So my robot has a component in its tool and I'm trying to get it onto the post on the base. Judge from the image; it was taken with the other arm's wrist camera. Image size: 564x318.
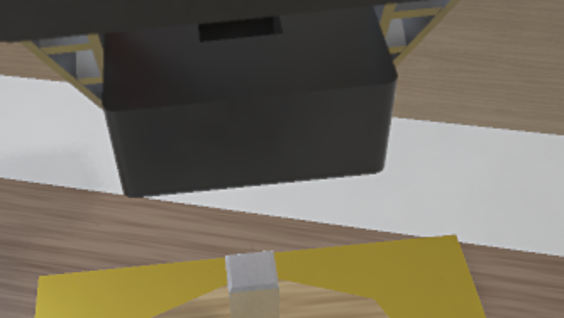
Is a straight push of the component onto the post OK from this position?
Yes. It's lined up and straight, so guide it straight on.
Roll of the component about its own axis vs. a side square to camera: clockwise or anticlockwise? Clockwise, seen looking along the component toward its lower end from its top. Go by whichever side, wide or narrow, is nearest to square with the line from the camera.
Anticlockwise
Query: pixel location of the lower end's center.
(242, 104)
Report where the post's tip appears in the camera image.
(251, 269)
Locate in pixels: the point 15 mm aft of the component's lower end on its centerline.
(238, 25)
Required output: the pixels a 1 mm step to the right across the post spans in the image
4.5
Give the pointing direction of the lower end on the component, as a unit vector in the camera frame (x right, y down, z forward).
[0.06, 0.59, 0.80]
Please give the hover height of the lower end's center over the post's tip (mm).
44.5 mm
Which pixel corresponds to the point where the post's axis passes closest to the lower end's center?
(242, 103)
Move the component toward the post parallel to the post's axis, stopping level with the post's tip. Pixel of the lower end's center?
(251, 269)
